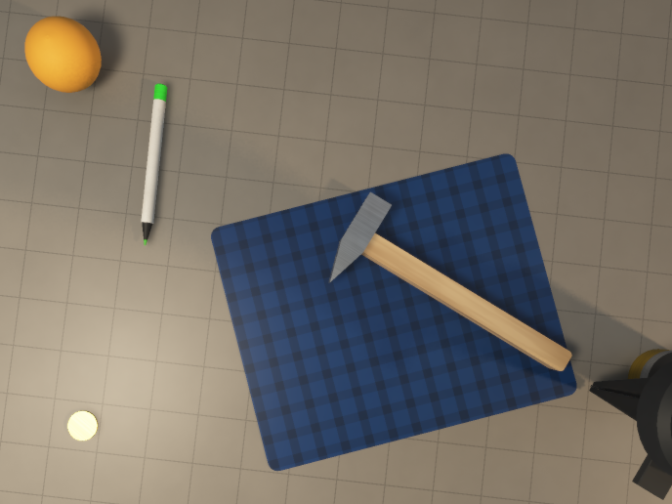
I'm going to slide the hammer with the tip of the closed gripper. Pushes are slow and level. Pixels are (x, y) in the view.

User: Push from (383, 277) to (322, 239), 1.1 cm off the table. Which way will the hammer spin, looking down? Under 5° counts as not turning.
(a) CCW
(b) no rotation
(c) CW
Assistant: c
